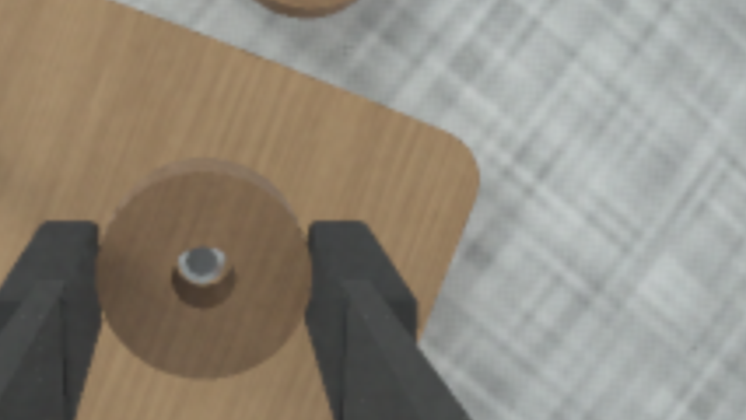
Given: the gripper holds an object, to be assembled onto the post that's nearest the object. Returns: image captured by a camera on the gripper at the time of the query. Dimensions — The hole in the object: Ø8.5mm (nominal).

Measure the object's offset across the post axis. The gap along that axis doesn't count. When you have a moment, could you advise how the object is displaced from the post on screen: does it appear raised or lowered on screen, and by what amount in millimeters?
Raised, 1 mm
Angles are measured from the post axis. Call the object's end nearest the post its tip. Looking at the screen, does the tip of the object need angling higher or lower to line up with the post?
Lower
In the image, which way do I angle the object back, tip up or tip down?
Tip down
